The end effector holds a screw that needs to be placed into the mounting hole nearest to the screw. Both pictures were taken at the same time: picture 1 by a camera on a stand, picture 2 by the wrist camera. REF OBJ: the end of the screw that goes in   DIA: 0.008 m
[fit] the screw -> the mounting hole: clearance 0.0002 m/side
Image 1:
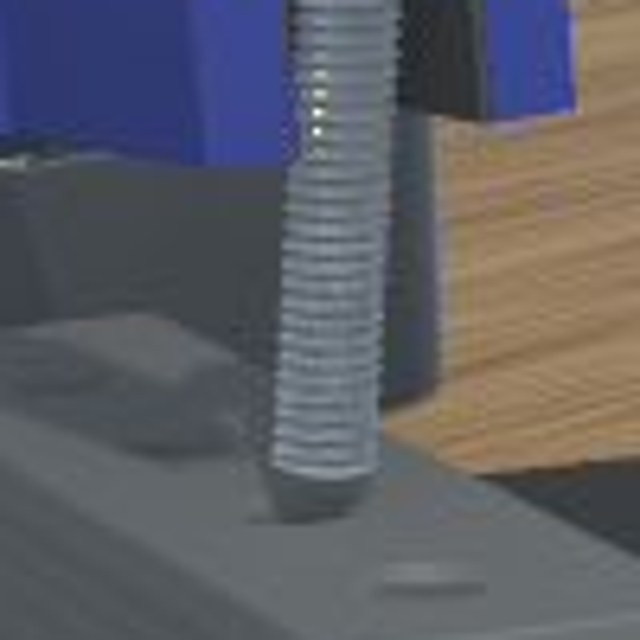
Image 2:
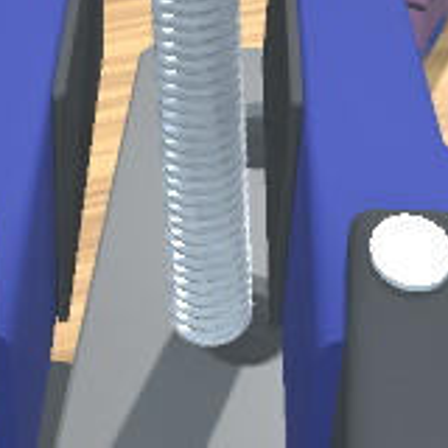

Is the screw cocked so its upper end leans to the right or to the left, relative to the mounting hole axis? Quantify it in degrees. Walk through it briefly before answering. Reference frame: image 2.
Bottom at (211, 314)
30 mm back along its center line: (198, 51)
If it were straight, that would be at (214, 70)
The difference has a component of 17.7 px to the left
At about 11.42 px/mm, that's 17.7 / 11.42 = 1.5 mm
Its upper end leans asin(1.5 / 30) = 3° that way, so its bottom points to the right
So: 3° left

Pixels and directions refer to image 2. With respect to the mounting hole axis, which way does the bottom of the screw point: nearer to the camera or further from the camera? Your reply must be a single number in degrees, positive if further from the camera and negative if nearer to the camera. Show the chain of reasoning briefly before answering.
If it were straight, the screw would be seen about 39° from end-on
It's seen about 44° from end-on
Its upper end leans 44 - 39 = 5° further from the camera, so its bottom points nearer to the camera
So: -5

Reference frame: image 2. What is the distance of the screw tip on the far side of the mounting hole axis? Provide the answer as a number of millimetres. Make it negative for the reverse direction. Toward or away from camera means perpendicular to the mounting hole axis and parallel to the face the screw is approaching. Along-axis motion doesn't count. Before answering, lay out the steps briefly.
Image 2: bottom at (211, 314), mounting hole at (245, 319)
Image 1: bottom at (323, 464), mounting hole at (294, 507)
Let g be the gap along the axis, d the offset away from image 2's camera, and s the offset to the right in image 2
s ≈ -3.2 mm
In image 2 it looks 0.3 mm out along the axis: 0.63 g + 0.78 d + 0.01 s = 0.3
In image 1 it looks 3.1 mm out along the axis: 0.97 g - 0.21 d - 0.1 s = 3.1
Solving: g = 2.5 mm, d = -1.6 mm
So: -1.6
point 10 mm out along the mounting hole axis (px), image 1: (290, 375)
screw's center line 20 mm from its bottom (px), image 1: (337, 204)
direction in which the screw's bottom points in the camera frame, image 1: [-0.04, 0.97, 0.25]
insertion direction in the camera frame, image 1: [0.05, 0.98, 0.19]
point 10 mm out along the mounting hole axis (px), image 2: (247, 245)
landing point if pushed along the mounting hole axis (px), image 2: (211, 333)
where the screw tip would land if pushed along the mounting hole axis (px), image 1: (324, 497)

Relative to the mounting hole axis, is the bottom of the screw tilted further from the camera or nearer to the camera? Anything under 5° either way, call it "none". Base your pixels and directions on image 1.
none

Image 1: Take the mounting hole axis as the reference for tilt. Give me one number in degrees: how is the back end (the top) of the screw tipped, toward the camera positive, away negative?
+3°
